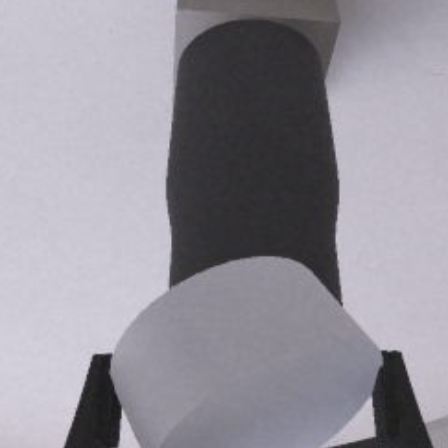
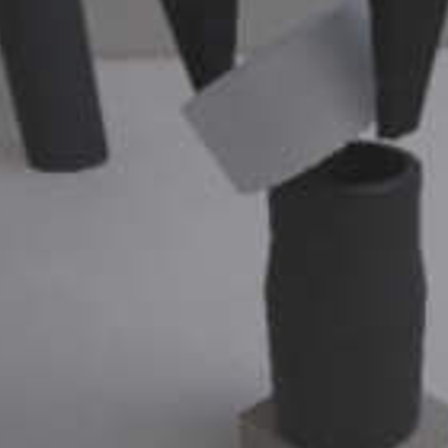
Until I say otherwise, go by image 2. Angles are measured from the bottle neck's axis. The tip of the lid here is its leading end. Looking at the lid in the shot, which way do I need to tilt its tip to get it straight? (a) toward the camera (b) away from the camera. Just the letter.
b
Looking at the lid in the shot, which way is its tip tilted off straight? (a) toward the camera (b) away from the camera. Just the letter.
a
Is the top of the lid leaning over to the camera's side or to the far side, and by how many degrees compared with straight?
To the far side, 5 degrees.
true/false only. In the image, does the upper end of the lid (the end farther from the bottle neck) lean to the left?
true
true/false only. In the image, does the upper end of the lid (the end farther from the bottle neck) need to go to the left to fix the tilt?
false
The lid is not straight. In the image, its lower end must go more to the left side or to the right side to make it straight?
left
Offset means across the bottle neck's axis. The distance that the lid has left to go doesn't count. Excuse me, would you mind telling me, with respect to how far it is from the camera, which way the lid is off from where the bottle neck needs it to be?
Too near the camera
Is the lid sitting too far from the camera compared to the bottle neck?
No
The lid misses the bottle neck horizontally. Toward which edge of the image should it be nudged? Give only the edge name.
right
